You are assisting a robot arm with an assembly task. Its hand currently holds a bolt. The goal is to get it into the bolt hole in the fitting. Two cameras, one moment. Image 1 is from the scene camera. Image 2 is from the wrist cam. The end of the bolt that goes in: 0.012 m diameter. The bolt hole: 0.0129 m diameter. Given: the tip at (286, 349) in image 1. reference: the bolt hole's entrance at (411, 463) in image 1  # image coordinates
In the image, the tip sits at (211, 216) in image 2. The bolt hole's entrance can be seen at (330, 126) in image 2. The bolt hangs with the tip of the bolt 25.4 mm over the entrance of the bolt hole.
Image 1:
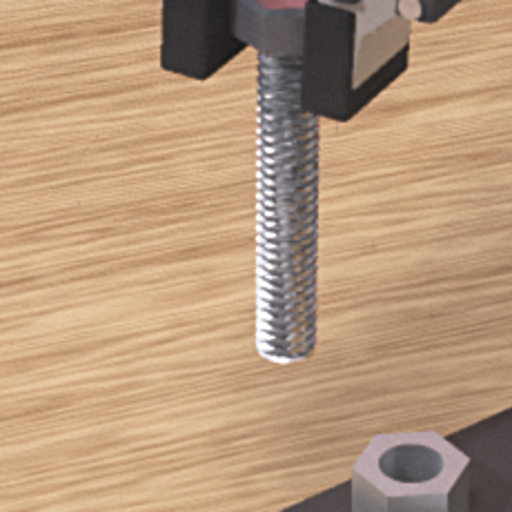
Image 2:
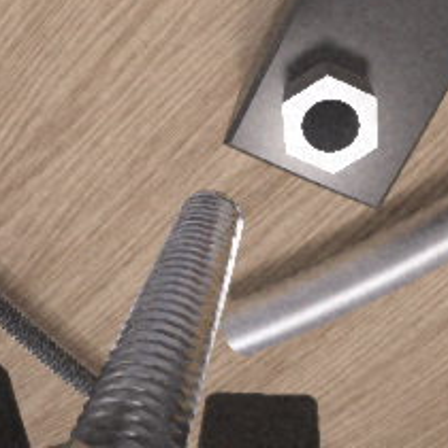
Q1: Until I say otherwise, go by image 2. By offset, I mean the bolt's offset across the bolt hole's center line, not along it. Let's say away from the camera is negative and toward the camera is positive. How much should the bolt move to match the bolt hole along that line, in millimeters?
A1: +11.1 mm
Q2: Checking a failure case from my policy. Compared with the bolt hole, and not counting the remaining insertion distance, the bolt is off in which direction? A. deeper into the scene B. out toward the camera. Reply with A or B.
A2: A
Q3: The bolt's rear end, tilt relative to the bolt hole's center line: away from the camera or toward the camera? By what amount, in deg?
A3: Toward, 3°
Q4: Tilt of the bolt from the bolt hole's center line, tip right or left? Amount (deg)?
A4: Right, 1°
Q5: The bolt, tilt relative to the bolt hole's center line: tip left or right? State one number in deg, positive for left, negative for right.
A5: -1
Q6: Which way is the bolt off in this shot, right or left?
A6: It's off to the left.
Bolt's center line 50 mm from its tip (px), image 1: (288, 119)
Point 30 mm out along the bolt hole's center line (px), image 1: (414, 337)
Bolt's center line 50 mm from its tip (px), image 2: (146, 395)
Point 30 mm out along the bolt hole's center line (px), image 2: (338, 186)
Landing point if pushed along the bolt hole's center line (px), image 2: (227, 162)
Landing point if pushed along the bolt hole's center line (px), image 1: (286, 455)
